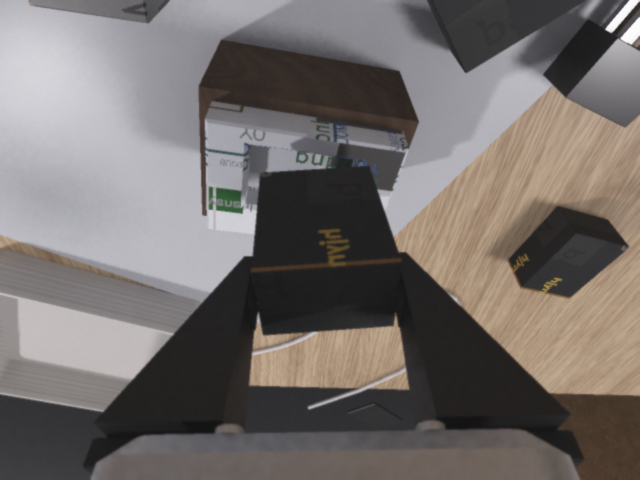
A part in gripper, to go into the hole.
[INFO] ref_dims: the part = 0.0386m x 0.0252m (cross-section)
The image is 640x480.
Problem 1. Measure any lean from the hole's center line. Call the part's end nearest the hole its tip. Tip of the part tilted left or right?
Left
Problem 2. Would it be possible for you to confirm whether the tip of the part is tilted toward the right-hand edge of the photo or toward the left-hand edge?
It is tilted toward the left-hand edge.
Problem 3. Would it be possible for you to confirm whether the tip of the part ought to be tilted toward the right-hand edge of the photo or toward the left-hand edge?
It ought to be tilted toward the right-hand edge.
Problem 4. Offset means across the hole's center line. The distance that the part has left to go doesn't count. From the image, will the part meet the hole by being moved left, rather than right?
Yes
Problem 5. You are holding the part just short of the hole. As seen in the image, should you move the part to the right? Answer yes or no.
No
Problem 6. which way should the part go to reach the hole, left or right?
left
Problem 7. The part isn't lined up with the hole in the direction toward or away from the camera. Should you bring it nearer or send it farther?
Farther
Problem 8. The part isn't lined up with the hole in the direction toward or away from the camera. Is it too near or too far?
Too near
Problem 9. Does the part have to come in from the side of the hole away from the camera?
No
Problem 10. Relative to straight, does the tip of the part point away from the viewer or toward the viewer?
away
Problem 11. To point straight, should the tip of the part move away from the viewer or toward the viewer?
toward
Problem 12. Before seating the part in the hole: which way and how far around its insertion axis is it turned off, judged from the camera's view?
counterclockwise 12°
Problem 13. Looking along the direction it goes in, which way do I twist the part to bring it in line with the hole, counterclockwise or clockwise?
Twist it 12° clockwise.
